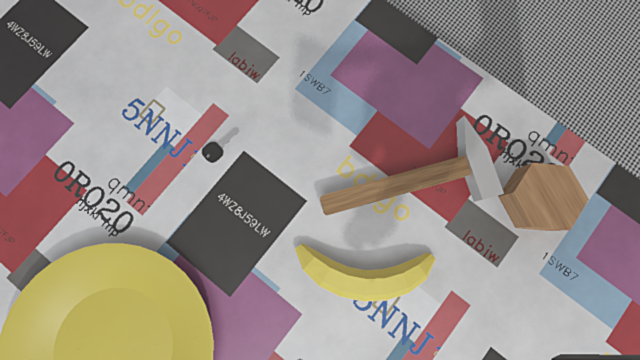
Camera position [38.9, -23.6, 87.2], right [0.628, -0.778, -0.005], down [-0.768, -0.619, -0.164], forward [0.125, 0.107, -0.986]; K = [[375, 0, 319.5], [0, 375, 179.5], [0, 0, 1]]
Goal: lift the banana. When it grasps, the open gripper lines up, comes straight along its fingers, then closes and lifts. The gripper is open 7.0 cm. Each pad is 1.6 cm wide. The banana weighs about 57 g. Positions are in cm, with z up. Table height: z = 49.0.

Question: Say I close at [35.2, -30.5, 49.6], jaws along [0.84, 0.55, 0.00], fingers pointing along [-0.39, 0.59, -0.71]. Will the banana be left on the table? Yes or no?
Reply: Yes
